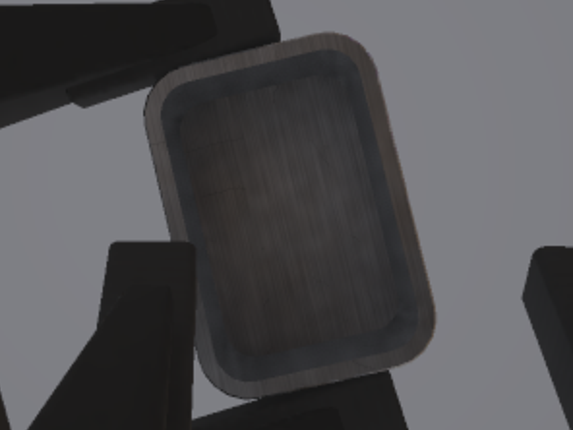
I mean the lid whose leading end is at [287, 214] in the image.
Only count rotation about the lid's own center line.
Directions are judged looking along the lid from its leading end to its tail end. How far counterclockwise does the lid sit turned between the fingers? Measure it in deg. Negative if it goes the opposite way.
-4
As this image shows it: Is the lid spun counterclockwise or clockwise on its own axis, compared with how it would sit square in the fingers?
clockwise
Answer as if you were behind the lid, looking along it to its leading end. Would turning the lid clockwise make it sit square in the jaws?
yes
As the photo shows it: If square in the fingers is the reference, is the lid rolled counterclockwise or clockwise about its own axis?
clockwise
